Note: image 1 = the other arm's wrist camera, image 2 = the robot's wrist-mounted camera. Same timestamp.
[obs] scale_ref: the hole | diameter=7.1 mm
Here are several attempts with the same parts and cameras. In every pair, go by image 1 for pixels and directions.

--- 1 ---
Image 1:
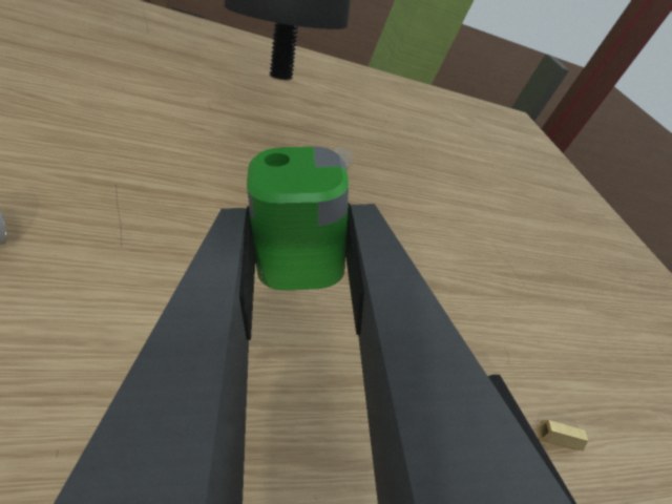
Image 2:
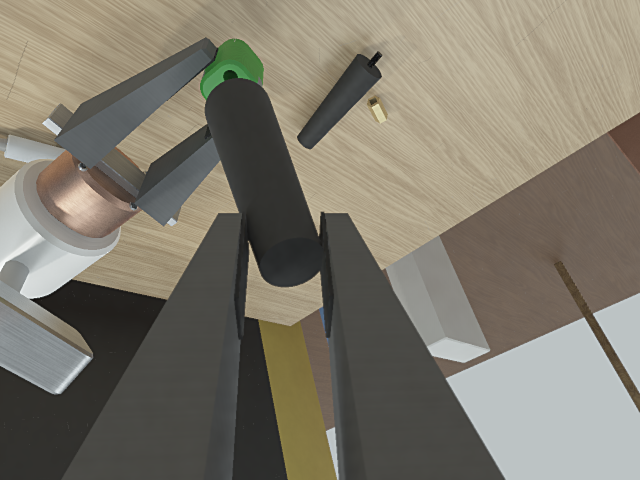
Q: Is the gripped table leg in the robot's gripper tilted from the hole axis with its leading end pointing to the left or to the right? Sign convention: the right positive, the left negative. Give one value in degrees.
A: -9

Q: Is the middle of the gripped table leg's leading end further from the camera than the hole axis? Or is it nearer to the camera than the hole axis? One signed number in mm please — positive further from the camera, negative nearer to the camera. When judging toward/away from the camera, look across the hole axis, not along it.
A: +2.1

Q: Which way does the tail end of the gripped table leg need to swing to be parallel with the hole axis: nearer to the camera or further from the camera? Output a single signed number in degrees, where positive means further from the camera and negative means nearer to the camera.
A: -9

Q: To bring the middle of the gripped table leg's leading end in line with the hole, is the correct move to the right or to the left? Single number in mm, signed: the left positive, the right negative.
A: +2.4
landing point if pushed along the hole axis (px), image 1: [285, 155]

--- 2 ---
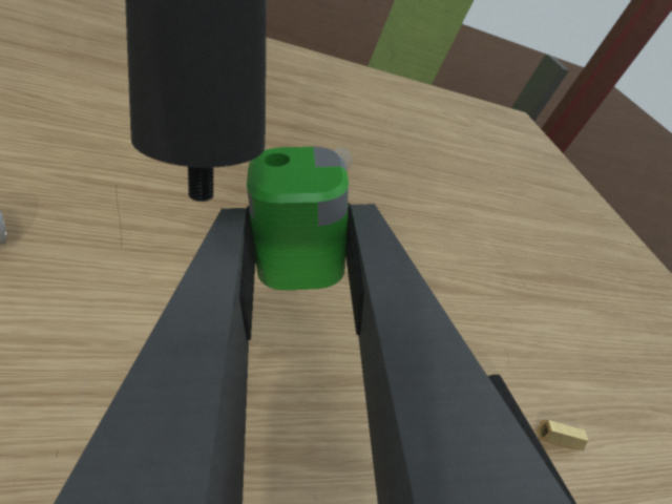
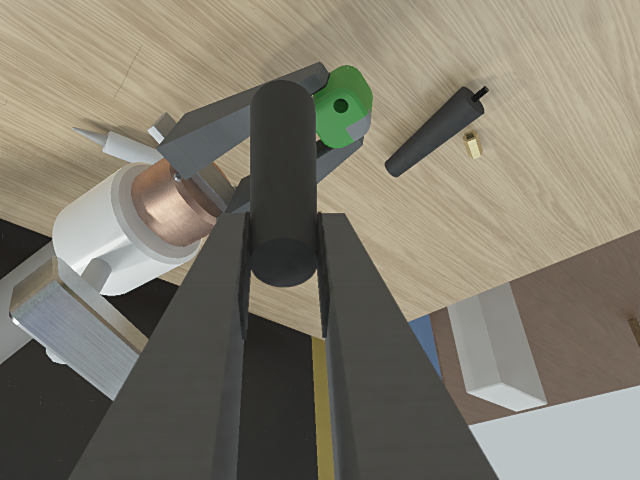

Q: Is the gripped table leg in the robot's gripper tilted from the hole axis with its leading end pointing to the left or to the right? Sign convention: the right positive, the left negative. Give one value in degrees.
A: -8

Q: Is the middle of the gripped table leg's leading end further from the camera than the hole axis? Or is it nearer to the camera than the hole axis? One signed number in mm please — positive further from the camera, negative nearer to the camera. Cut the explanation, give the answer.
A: -17.6

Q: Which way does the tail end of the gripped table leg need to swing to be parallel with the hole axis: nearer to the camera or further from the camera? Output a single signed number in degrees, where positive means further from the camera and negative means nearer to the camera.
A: -6

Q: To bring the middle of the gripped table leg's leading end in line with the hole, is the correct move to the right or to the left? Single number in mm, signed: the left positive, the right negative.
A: -19.9
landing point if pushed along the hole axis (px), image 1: [202, 204]
